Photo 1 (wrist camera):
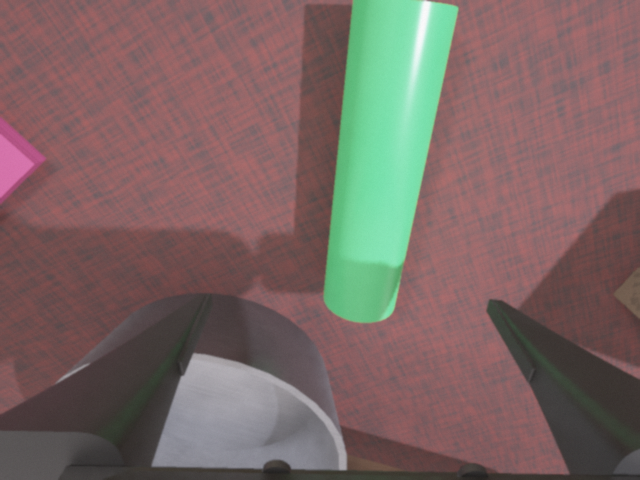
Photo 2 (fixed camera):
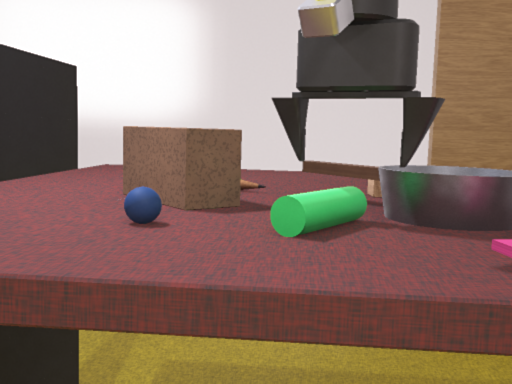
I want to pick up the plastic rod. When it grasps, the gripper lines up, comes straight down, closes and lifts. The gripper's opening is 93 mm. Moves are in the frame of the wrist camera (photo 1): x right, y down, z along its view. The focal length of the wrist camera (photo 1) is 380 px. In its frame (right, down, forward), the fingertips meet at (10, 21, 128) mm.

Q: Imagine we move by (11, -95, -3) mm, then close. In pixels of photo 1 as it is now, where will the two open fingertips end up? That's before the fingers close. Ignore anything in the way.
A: (243, 12) and (526, 17)

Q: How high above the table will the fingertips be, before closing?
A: 13 mm

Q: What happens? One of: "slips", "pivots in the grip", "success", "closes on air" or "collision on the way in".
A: success
